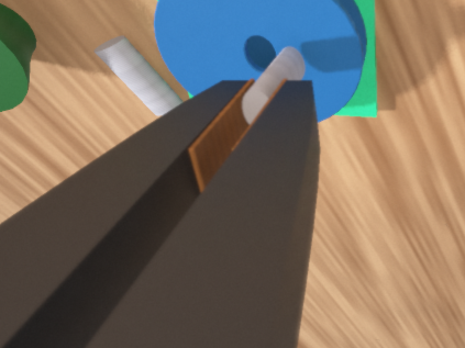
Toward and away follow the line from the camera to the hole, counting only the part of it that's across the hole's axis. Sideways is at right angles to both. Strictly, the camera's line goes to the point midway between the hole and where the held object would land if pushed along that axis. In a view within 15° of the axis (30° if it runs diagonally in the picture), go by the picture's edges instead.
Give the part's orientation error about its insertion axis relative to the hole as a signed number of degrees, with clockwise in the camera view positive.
-4°

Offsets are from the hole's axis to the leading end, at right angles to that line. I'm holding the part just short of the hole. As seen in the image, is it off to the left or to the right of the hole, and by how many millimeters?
To the right, 9 mm

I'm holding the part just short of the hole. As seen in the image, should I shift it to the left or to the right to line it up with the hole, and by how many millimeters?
To the left, 9 mm

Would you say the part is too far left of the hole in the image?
No

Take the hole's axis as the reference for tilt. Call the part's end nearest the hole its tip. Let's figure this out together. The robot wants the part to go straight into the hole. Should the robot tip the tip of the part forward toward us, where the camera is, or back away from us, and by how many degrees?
Forward toward us, 10 degrees.

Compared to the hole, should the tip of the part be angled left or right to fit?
Left.
